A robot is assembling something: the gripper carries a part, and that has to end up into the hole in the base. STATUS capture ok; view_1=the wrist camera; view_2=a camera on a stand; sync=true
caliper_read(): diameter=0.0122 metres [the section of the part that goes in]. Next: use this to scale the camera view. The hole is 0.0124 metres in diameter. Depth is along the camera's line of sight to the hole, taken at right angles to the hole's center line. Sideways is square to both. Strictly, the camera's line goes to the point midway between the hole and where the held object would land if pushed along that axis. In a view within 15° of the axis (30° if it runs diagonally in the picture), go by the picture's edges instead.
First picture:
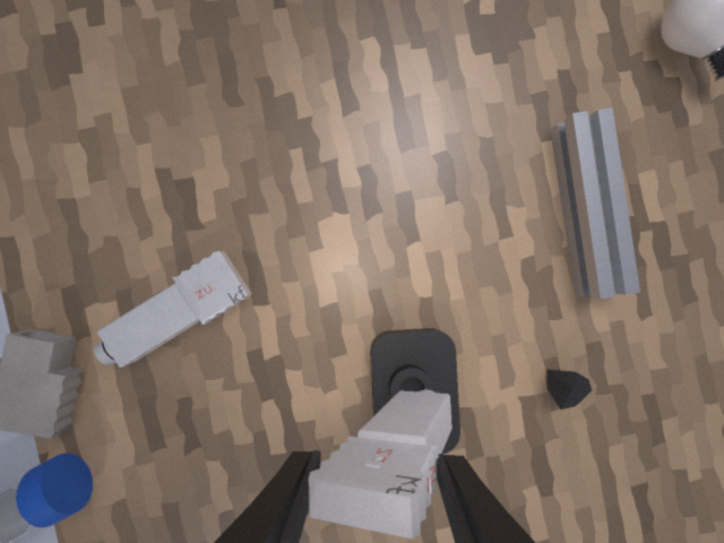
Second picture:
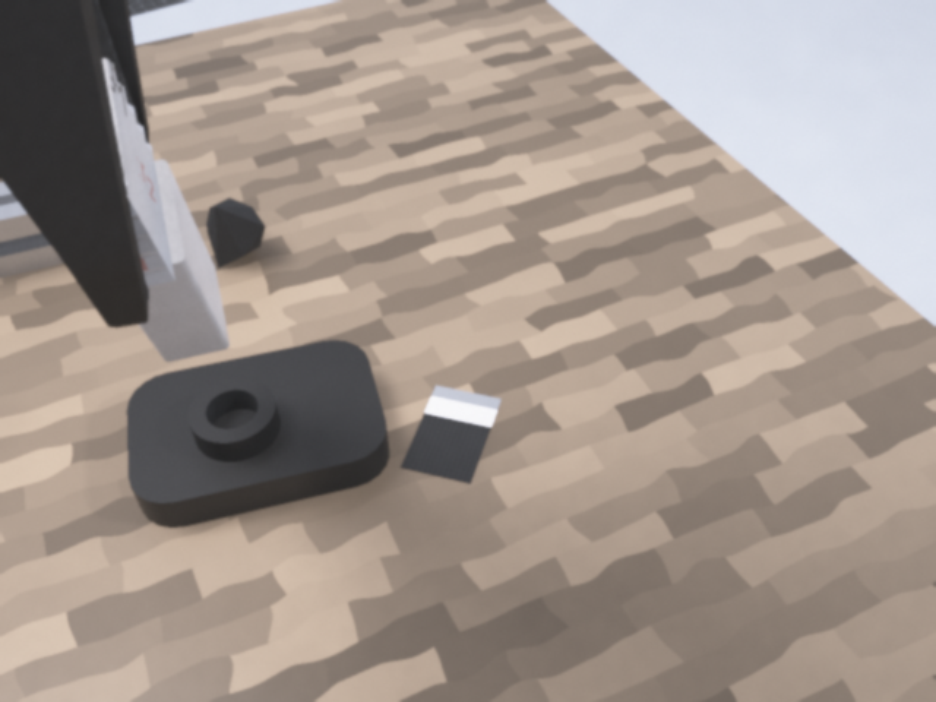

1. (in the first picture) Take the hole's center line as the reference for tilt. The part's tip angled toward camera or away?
away

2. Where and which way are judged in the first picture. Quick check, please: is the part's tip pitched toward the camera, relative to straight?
No

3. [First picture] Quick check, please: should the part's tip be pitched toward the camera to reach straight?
Yes

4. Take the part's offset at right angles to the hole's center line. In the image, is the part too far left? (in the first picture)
No

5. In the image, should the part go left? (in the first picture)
Yes

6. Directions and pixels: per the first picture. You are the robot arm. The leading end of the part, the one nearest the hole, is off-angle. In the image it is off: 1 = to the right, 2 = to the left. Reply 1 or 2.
1

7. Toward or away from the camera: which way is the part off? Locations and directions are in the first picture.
Toward the camera

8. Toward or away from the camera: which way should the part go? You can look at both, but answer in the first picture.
Away from the camera

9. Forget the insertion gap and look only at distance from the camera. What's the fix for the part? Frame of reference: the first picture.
Move it away from the camera.
